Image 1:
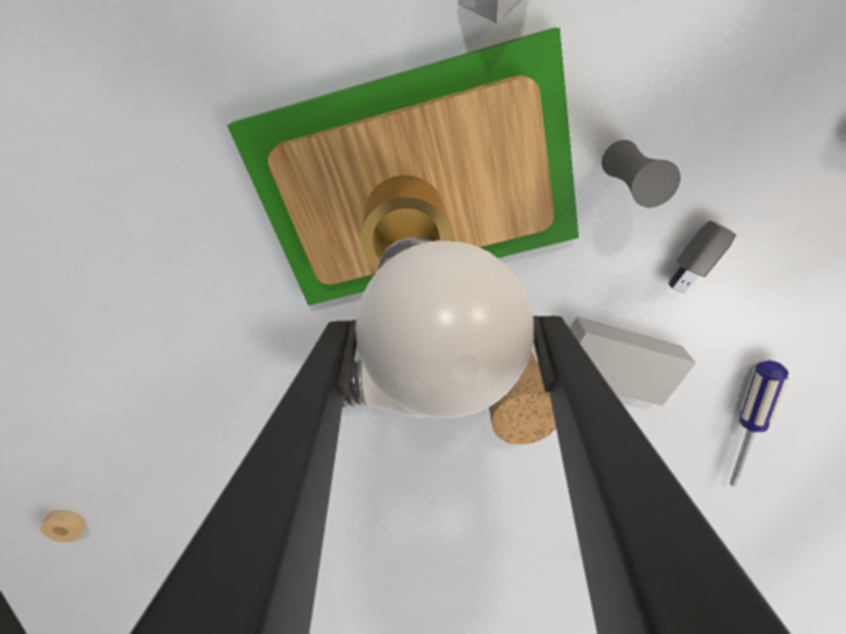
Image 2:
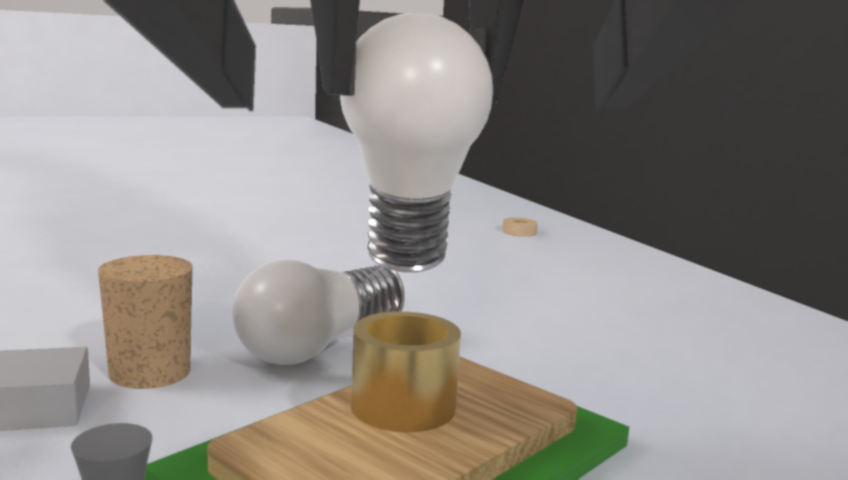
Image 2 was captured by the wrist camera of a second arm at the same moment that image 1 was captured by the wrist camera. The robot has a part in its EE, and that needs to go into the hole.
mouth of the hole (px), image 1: (406, 241)
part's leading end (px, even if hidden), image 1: (412, 271)
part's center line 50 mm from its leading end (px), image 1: (440, 323)
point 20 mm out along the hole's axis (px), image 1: (407, 263)
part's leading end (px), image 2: (406, 254)
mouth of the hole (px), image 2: (407, 329)
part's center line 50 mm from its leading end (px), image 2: (415, 105)
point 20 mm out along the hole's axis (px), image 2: (410, 272)
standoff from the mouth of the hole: 26.4 mm
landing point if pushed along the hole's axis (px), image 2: (403, 330)
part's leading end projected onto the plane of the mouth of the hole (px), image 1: (410, 241)
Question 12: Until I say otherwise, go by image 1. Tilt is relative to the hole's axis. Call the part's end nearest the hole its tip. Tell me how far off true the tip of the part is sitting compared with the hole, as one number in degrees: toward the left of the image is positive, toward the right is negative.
7°
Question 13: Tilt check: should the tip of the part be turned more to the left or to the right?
right
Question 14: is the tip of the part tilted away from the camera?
yes
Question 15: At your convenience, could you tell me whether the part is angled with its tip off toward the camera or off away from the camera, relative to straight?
Away
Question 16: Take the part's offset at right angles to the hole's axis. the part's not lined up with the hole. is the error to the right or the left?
to the right
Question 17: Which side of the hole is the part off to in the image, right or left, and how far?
Right, 1.7 mm
